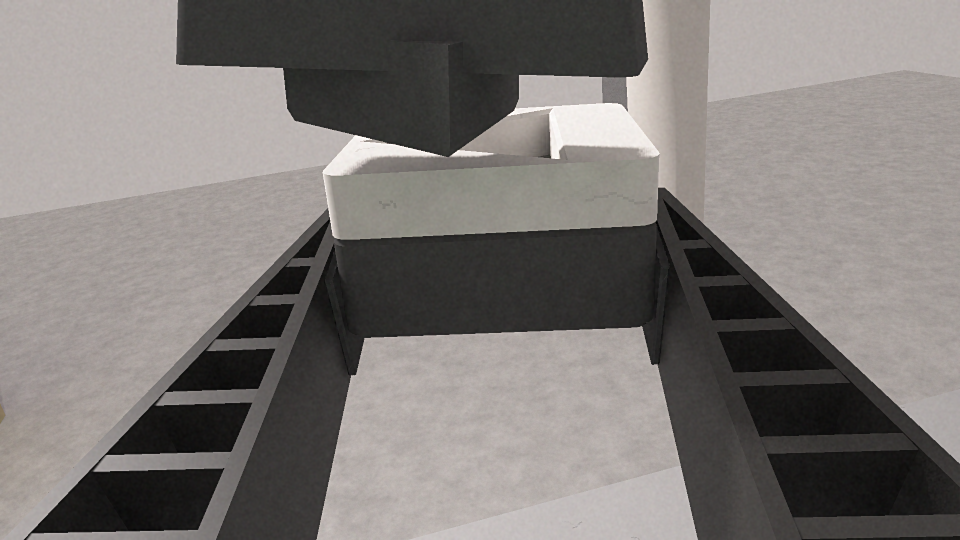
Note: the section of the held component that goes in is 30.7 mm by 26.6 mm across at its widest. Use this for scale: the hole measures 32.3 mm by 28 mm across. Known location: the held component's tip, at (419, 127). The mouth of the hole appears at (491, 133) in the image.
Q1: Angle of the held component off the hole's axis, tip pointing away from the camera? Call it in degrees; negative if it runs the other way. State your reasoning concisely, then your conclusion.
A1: If it were straight, the held component would be seen about 79° from end-on
It's seen about 80° from end-on
Its tail end leans 80 - 79 = 1° further from the camera, so its tip points nearer to the camera
Answer: -1

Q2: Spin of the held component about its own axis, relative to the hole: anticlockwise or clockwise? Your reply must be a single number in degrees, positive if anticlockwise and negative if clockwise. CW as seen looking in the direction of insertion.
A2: -13

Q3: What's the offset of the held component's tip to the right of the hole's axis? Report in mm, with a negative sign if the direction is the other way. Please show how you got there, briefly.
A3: Tip at (419, 127), hole at (491, 133)
Gap along the axis ≈ 5.7 mm
Pushed straight in, it lands at (424, 172)
Its miss has a component of 70.1 px to the left
Scale that way ≈ 7.29 px/mm
Offset = 70.1 / 7.29 = 9.6 mm
Answer: -9.6

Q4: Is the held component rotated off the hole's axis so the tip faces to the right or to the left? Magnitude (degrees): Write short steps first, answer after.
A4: Tip at (419, 127)
10 mm back along its center line: (416, 40)
If it were straight, that would be at (410, 40)
The difference has a component of 5.5 px to the right
At about 8.64 px/mm, that's 5.5 / 8.64 = 0.6 mm
Its tail end leans asin(0.6 / 10) = 3° that way, so its tip points to the left
Answer: 3° left

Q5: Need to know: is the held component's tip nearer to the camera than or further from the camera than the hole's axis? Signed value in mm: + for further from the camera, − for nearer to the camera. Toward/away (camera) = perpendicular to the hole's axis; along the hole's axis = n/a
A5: -19.0

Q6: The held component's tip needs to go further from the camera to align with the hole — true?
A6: yes
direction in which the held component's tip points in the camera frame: [0.00, 0.93, 0.37]
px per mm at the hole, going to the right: 6.7
